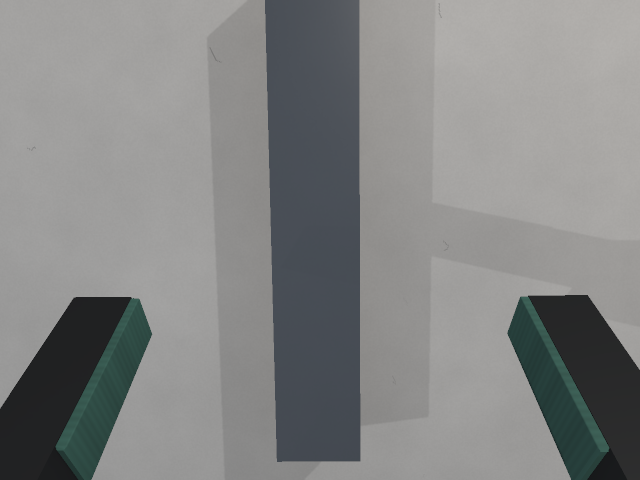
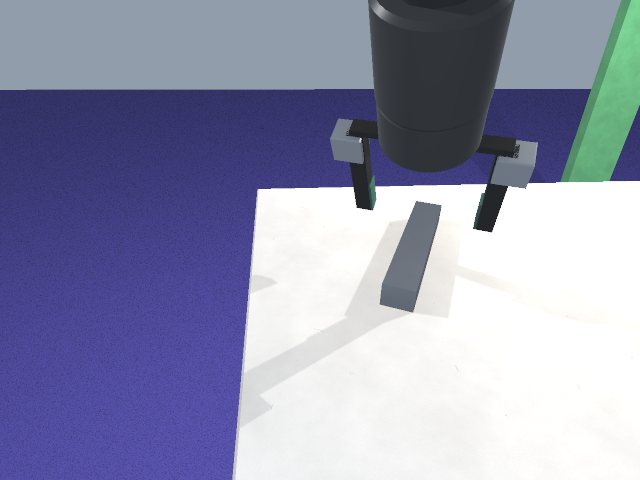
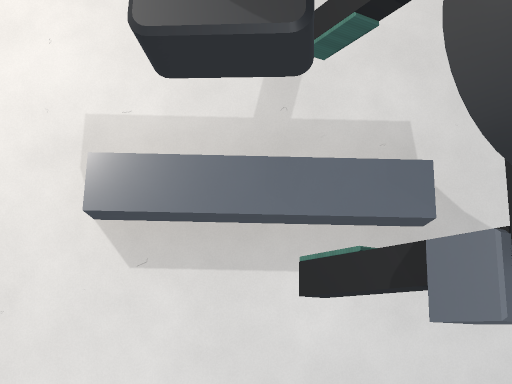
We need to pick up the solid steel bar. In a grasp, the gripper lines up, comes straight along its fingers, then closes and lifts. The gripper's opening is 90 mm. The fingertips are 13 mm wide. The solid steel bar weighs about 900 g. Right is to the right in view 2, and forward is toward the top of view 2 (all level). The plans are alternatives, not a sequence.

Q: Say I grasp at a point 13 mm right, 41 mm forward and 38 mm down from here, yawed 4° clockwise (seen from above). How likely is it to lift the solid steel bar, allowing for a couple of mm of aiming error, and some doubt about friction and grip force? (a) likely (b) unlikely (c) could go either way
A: c

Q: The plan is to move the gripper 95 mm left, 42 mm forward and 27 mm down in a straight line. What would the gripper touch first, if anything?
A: Nothing

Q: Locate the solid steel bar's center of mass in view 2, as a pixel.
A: (414, 248)
